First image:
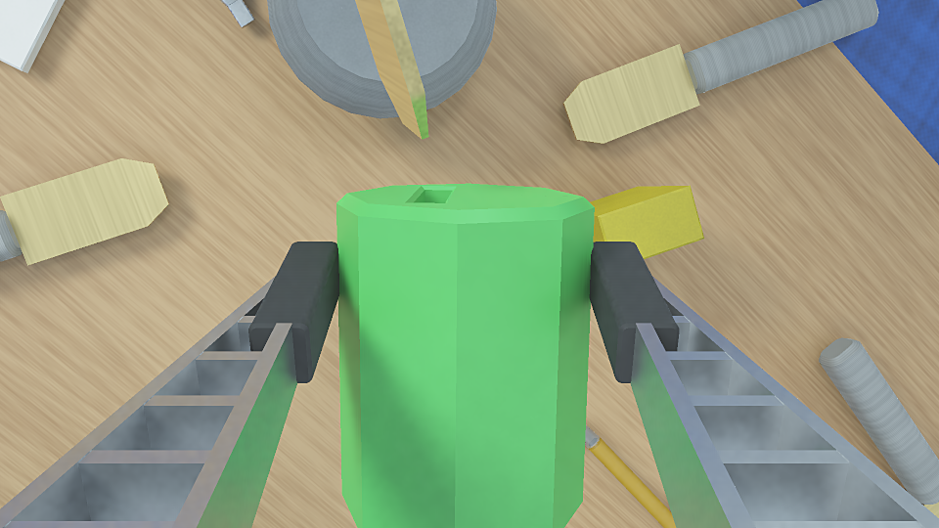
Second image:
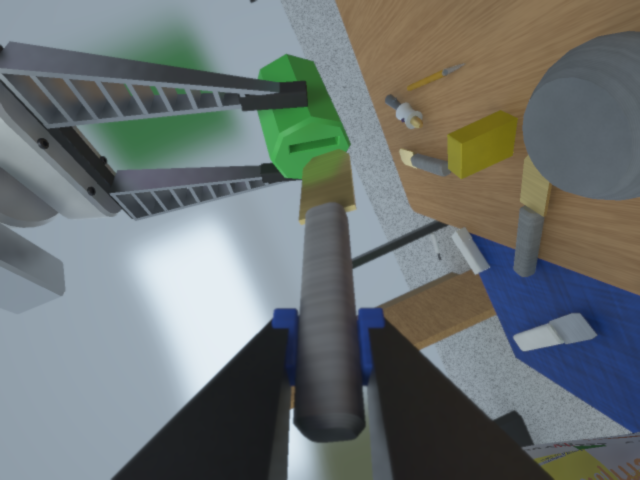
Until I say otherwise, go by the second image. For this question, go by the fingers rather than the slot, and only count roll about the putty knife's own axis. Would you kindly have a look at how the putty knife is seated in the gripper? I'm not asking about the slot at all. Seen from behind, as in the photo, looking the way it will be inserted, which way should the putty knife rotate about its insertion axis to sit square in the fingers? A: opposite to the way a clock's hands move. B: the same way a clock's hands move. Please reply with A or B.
B
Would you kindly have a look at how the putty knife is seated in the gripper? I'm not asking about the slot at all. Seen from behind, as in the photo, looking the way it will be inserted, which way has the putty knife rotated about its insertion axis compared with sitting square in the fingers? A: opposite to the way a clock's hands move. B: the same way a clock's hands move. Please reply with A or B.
A
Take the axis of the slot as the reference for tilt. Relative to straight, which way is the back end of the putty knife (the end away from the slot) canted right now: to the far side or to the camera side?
Camera side
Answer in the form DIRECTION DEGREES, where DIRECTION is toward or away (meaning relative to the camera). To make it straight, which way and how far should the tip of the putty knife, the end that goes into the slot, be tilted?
toward 19
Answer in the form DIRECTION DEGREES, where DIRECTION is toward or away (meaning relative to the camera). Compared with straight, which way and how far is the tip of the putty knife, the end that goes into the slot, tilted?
away 19
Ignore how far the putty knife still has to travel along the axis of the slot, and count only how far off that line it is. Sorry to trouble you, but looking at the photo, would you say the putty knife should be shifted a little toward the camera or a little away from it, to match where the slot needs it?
away
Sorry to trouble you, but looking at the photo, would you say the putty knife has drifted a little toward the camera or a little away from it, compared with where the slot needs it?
toward
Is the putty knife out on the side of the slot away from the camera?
No
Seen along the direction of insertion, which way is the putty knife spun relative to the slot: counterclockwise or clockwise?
It's spun counterclockwise.
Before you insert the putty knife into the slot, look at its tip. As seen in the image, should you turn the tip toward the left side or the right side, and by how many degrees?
The left side, 11 degrees
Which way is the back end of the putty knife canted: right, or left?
It's canted left.
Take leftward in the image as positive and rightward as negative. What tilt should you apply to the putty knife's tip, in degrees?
11°
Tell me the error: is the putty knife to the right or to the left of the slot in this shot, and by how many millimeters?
To the right, 4 millimeters
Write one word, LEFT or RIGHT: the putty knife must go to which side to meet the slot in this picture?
LEFT
